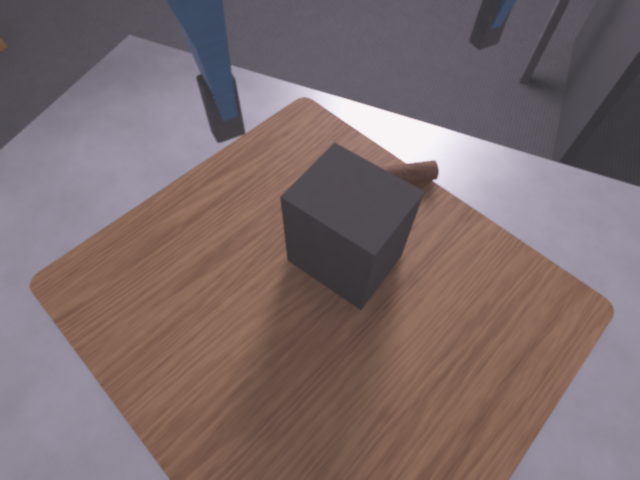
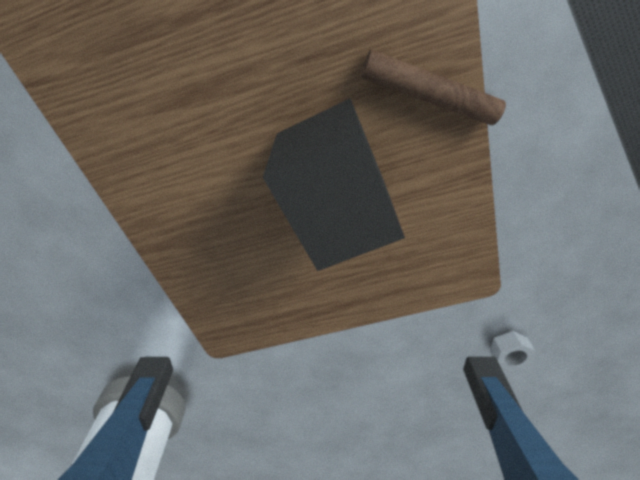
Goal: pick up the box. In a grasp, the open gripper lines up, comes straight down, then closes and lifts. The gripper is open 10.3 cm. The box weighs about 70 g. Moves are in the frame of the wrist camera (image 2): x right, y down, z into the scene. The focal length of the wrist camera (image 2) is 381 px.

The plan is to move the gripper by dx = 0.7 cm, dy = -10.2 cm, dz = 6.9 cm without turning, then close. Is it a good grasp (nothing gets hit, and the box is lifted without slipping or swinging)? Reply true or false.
false

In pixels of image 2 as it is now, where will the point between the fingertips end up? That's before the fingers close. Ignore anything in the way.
(332, 130)

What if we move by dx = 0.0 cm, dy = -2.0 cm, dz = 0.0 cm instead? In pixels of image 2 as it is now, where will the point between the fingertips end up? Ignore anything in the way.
(318, 307)

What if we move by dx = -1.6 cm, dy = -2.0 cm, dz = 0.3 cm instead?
(275, 305)
